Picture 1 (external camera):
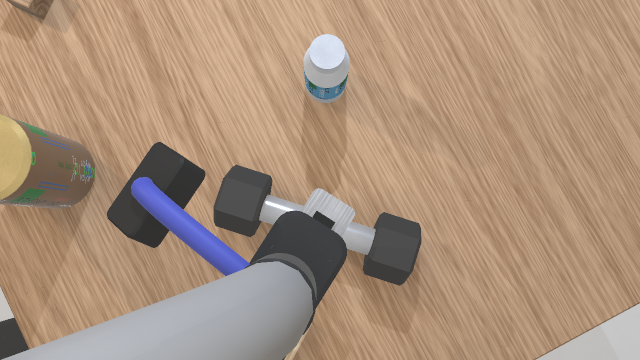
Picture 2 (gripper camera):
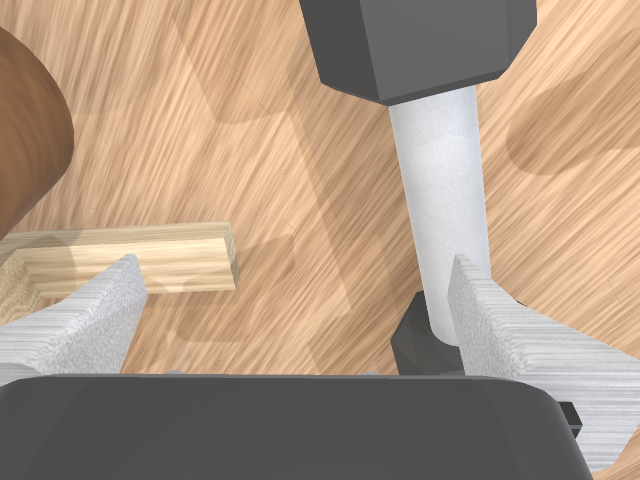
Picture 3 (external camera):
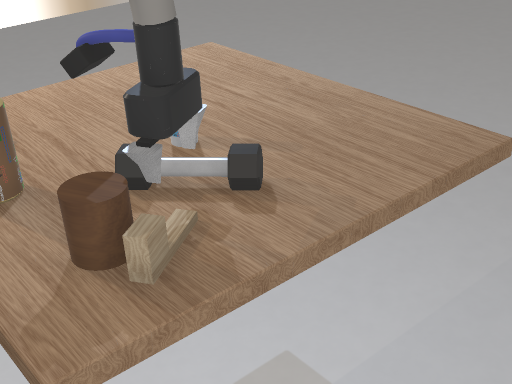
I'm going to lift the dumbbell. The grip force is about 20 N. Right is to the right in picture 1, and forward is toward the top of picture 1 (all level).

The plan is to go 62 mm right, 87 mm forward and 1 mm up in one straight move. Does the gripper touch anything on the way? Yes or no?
No
